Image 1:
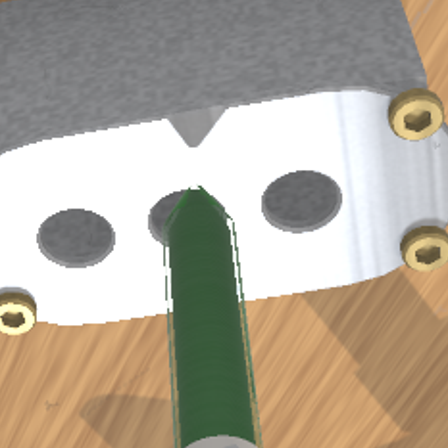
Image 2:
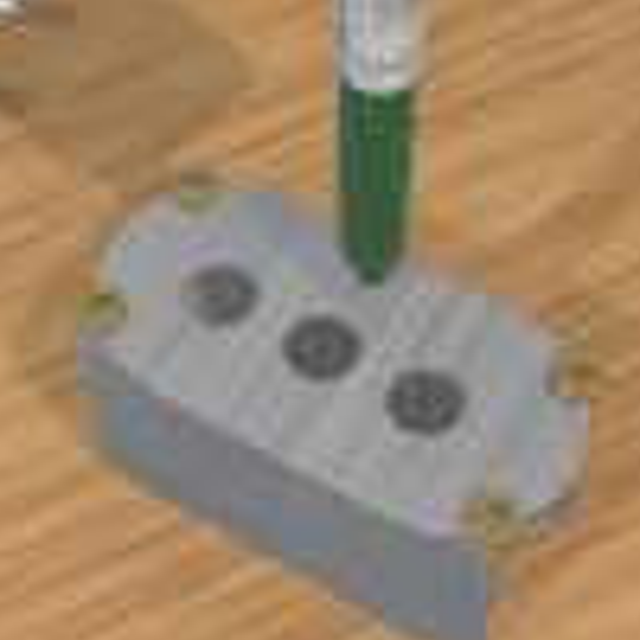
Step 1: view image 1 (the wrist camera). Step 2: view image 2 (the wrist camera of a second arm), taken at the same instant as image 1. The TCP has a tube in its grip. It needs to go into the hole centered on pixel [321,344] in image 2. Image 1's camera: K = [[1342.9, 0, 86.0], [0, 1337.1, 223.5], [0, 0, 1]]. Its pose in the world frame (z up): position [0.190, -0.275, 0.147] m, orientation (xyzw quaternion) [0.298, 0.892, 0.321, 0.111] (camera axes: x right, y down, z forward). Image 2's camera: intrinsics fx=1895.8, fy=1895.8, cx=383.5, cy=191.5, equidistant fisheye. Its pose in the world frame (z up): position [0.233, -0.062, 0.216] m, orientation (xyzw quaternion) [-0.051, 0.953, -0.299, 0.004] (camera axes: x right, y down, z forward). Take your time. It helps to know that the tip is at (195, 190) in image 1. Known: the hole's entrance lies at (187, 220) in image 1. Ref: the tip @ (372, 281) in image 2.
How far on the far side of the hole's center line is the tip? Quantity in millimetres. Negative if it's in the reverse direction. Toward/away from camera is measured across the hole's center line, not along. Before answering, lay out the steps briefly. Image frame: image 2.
Image 2: tip at (372, 281), hole at (321, 344)
Image 1: tip at (195, 190), hole at (187, 220)
Let g be the gap along the axis, d the offset away from image 2's camera, and s the offset to the right in image 2
s ≈ 6.2 mm
In image 2 it looks 7.7 mm out along the axis: 0.5 g + 0.86 d - 0.02 s = 7.7
In image 1 it looks -3.6 mm out along the axis: 0.64 g - 0.62 d - 0.46 s = -3.6
Solving: g = 4.9 mm, d = 6.3 mm
Answer: +6.3
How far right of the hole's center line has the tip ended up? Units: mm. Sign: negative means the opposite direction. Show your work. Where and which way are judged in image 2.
Tip at (372, 281), hole at (321, 344)
Gap along the axis ≈ 4.8 mm
Pushed straight in, it lands at (371, 301)
Its miss has a component of 49.5 px right
Scale that way ≈ 8.0 px/mm
Offset = 49.5 / 8.0 = 6.2 mm
Answer: +6.2
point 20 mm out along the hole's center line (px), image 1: (195, 327)
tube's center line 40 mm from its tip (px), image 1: (217, 436)
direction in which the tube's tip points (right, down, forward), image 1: [0.01, -0.64, 0.77]
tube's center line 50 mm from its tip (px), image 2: (380, 22)
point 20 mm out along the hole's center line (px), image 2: (320, 256)
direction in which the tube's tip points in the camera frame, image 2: [-0.02, 0.57, 0.82]
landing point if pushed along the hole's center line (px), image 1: (193, 167)
